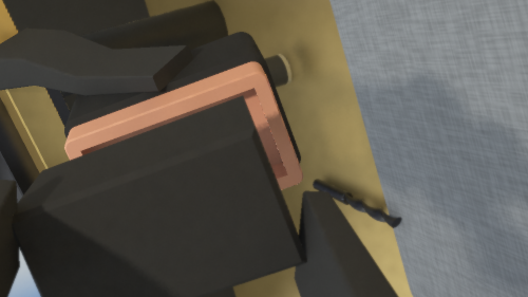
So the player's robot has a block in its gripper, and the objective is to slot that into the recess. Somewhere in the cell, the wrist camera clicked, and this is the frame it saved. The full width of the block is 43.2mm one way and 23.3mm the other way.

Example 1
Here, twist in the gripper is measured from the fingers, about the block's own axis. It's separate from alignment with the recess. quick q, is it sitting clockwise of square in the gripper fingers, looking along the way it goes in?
no

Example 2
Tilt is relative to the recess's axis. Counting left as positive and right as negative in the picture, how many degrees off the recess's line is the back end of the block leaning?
3°

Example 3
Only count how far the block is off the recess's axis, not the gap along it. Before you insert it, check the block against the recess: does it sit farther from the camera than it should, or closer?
Closer

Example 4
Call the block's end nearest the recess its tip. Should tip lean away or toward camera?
toward

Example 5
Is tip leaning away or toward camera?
away

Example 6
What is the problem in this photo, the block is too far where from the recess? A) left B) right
A
